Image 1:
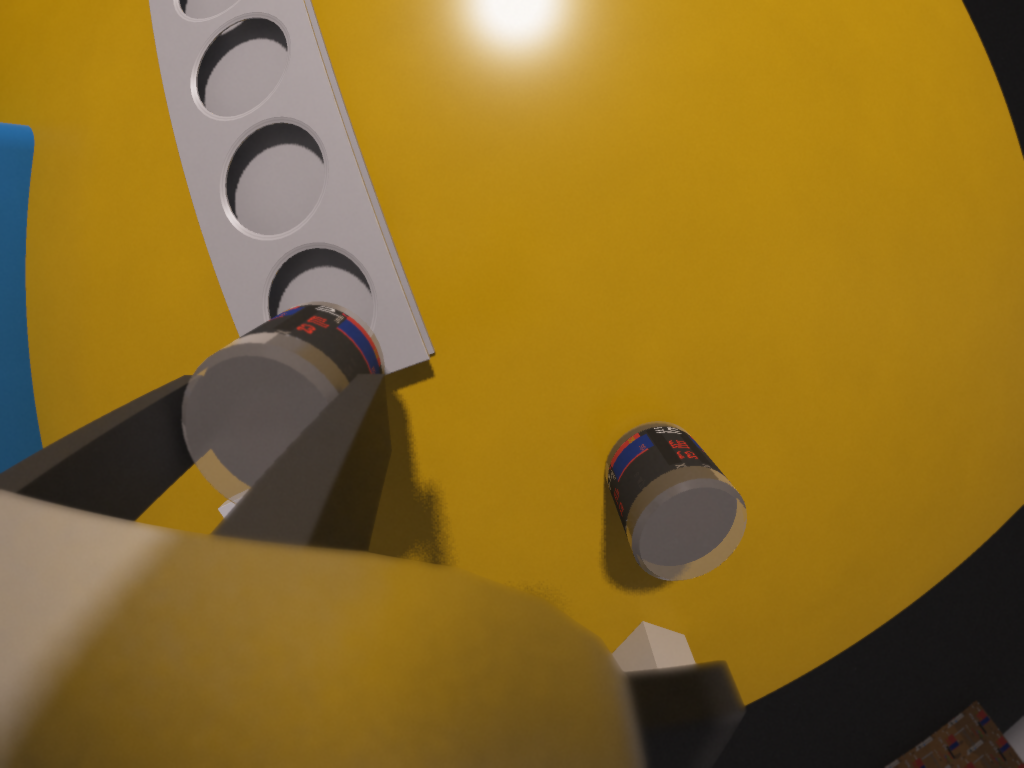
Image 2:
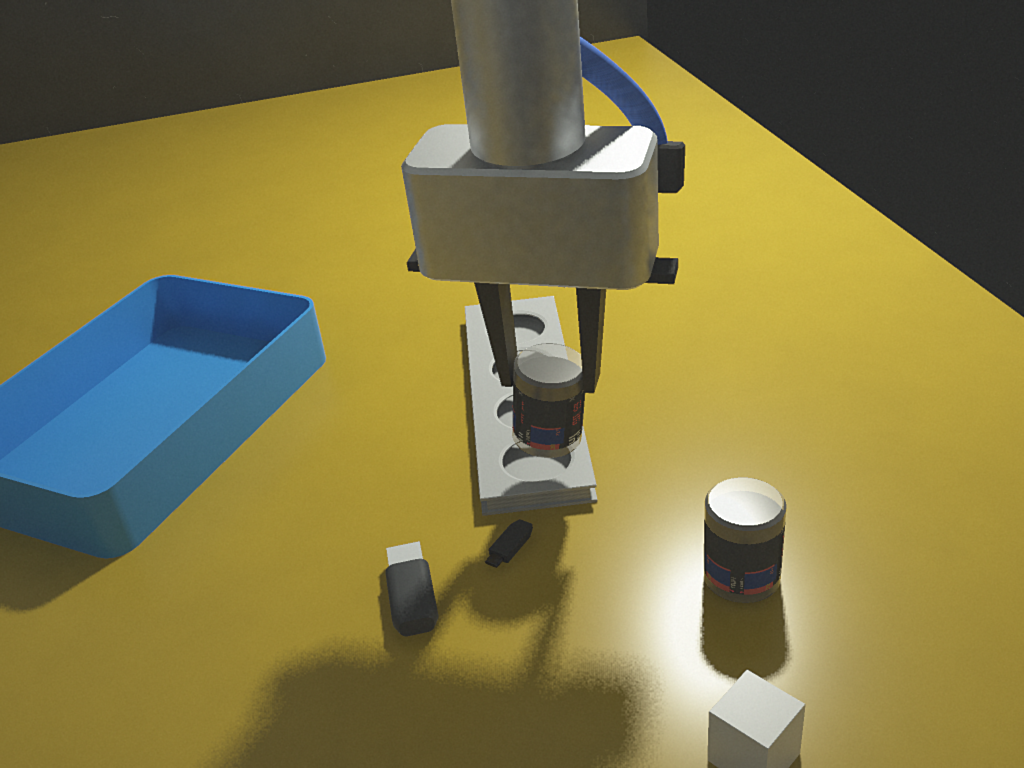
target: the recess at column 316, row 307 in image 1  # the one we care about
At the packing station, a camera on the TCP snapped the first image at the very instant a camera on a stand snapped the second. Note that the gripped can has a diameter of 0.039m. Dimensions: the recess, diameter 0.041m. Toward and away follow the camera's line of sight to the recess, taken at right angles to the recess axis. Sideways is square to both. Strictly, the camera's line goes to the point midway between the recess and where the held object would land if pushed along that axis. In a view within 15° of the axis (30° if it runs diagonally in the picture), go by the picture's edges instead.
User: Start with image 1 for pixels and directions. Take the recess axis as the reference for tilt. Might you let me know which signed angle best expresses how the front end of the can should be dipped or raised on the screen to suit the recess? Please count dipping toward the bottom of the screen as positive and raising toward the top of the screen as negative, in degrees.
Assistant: +4.8°
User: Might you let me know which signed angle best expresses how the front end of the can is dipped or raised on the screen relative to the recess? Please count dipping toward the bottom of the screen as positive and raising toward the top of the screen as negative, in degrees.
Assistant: -4.8°
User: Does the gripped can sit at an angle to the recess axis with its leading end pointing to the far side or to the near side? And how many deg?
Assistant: Far side, 5.5°
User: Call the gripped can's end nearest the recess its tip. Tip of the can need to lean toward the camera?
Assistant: Yes
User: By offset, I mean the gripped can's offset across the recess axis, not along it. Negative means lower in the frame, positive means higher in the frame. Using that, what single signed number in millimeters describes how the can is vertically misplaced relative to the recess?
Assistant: -17.5 mm
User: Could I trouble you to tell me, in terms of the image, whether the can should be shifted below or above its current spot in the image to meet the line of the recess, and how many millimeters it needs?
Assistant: Above, 17.5 mm
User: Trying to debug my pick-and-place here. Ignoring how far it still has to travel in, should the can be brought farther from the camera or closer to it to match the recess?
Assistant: Farther
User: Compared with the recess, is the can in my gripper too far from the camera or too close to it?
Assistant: It's too close to the camera.
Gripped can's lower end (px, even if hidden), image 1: (321, 365)
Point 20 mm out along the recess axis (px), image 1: (292, 316)
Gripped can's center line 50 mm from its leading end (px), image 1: (263, 436)
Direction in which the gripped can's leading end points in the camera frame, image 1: [-0.12, -0.32, 0.94]
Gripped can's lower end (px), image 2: (546, 436)
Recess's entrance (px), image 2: (536, 457)
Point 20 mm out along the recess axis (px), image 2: (533, 430)
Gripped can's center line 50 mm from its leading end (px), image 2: (550, 366)
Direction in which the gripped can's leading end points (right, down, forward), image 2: [-0.02, 0.78, 0.62]
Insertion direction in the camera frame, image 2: [0.09, 0.82, 0.56]
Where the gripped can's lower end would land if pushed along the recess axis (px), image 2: (550, 474)
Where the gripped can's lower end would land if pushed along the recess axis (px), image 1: (350, 346)
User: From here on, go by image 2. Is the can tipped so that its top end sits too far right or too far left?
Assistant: right
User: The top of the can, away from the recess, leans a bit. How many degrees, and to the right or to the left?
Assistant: 6.0° to the right
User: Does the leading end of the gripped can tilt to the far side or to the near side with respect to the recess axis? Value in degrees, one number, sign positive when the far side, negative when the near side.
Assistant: 4.2
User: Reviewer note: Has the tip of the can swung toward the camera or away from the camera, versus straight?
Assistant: The tip has swung 4.2° away from the camera.
